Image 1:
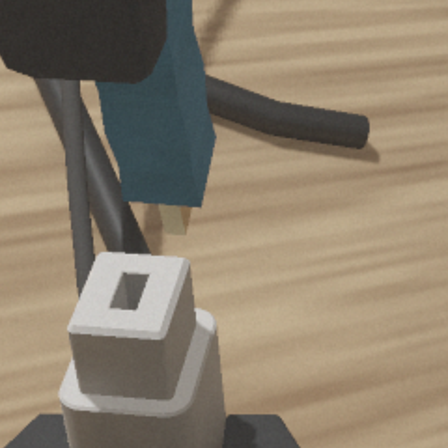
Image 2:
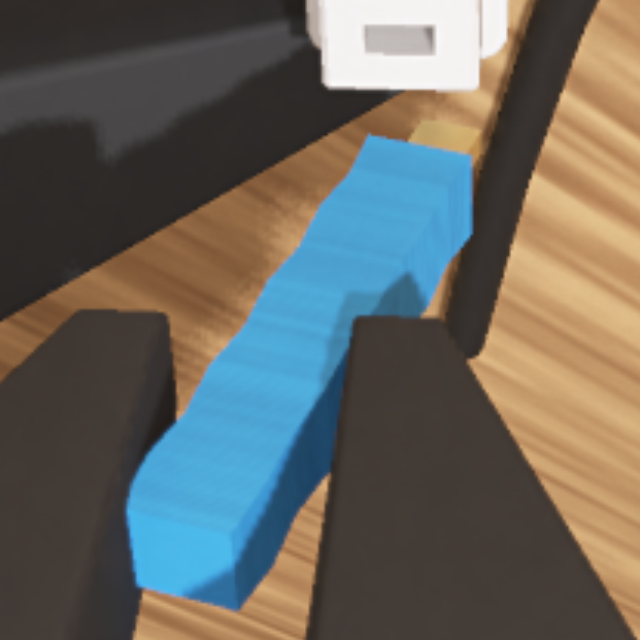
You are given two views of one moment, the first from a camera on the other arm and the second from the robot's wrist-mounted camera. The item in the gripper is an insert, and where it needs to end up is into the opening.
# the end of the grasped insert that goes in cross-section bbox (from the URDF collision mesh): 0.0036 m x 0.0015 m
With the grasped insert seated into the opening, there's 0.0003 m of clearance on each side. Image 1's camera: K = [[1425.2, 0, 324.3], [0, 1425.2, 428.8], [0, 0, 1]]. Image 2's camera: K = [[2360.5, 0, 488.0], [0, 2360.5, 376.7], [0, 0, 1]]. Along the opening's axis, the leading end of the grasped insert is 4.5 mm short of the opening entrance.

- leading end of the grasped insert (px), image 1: [180, 215]
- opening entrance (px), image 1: [129, 290]
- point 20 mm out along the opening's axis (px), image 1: [91, 38]
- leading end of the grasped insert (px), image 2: [452, 134]
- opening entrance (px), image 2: [399, 41]
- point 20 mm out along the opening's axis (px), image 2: [372, 241]
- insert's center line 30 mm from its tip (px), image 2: [239, 466]
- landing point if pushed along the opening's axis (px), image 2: [456, 93]
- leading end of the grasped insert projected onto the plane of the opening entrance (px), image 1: [186, 265]

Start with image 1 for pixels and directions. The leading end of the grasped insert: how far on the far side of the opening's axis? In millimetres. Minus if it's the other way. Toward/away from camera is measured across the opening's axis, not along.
2

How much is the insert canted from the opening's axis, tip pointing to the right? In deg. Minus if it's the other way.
4

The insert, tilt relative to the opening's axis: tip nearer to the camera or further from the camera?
further

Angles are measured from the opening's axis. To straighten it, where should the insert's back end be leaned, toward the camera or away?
It should be leaned away from the camera.

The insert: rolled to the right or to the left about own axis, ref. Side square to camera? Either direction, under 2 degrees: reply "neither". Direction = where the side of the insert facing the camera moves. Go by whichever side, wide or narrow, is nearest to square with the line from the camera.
left

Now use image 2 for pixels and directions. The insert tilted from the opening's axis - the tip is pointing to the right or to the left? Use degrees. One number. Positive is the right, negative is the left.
17

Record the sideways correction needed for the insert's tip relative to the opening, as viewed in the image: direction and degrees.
Left, 17°
